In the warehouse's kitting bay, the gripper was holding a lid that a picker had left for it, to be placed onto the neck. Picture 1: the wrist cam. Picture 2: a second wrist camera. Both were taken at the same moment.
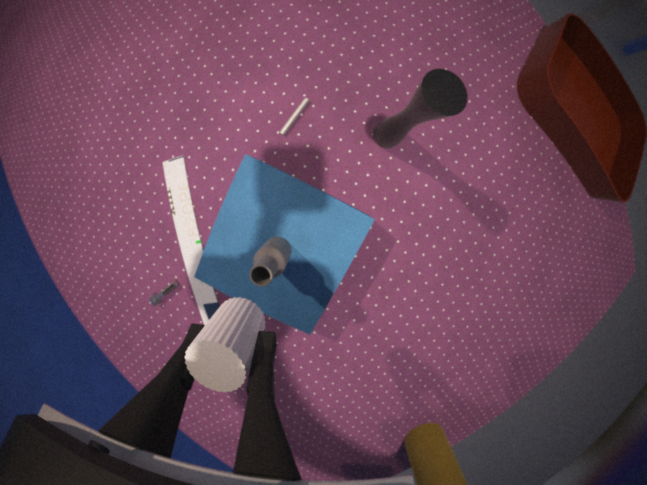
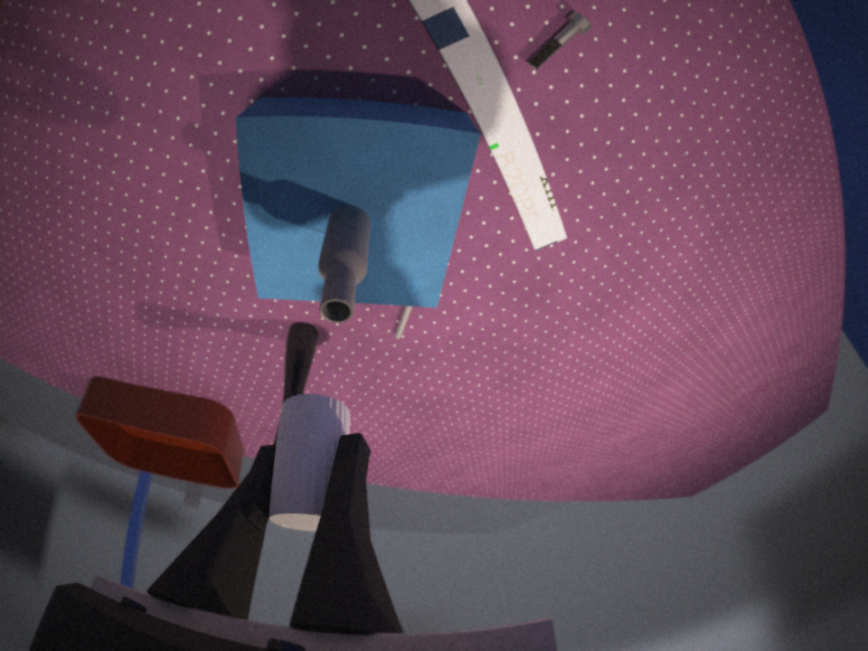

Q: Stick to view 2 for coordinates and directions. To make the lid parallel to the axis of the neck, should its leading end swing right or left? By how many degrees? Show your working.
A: Leading end at (315, 412)
30 mm back along its center line: (308, 521)
If it were straight, that would be at (308, 521)
The difference has a component of 0.0 px right
At about 4.29 px/mm, that's 0.0 / 4.29 = 0.0 mm
Its back end leans asin(0.0 / 30) = 0° that way
Answer: 0 deg

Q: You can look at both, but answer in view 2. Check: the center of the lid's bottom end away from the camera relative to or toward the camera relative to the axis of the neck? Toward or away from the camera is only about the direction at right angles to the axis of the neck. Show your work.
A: View 2: leading end at (315, 412), neck at (336, 311)
View 1: leading end at (241, 320), neck at (260, 275)
Let g be the gap along the axis, d the offset away from view 2's camera, and s the offset to the right in view 2
s ≈ -2.9 mm
In view 2 it looks 27.3 mm out along the axis: 0.71 g + 0.7 d + 0.01 s = 27.3
In view 1 it looks 18.1 mm out along the axis: 0.38 g - 0.93 d + 0.02 s = 18.1
Solving: g = 41.2 mm, d = -2.7 mm
Answer: toward
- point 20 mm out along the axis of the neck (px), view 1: (251, 290)
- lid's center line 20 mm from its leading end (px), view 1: (225, 348)
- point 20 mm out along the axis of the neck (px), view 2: (331, 357)
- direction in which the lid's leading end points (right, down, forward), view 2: [-0.09, -0.73, 0.67]
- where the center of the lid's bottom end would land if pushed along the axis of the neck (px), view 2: (328, 304)
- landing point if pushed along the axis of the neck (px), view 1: (262, 283)

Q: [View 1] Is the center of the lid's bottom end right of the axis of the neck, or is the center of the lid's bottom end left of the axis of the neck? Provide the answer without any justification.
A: right

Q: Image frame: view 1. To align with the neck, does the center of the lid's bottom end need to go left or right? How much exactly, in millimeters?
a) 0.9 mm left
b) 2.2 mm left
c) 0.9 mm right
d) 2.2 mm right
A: a
